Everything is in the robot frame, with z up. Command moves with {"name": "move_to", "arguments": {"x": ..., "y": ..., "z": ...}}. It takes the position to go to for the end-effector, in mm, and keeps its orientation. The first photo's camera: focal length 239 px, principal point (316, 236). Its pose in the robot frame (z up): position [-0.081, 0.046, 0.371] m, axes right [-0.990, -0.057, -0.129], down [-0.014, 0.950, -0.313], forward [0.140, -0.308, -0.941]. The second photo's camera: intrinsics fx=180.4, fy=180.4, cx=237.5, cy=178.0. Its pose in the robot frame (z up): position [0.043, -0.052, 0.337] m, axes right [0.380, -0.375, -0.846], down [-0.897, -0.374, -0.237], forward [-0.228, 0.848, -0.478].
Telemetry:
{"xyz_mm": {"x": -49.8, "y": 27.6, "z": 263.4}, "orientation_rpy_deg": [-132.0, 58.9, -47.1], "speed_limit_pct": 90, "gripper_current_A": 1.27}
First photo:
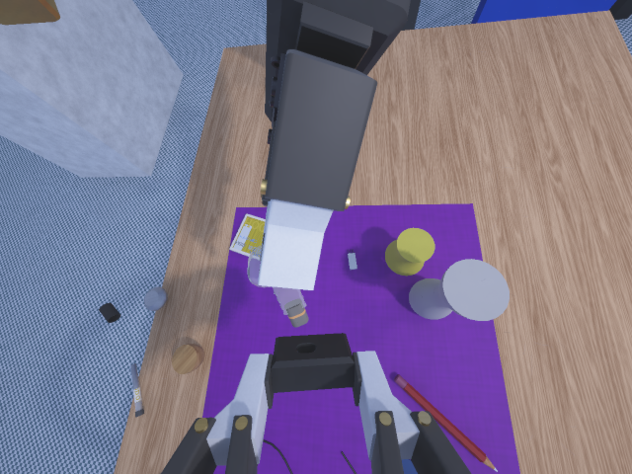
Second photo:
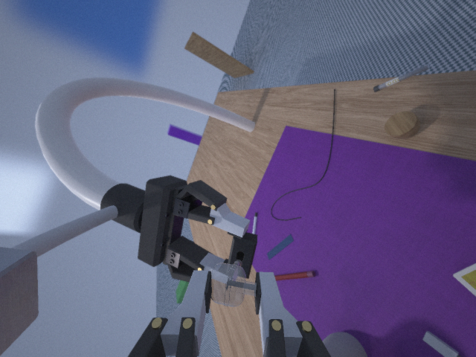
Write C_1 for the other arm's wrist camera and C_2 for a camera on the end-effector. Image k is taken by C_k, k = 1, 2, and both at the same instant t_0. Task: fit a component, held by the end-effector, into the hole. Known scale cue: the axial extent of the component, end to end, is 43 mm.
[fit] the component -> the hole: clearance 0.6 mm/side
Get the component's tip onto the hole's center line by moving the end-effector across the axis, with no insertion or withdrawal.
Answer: {"name": "move_to", "arguments": {"x": -52.2, "y": 27.3, "z": 262.9}}
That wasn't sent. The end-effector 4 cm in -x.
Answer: {"name": "move_to", "arguments": {"x": -89.8, "y": 27.6, "z": 263.4}}
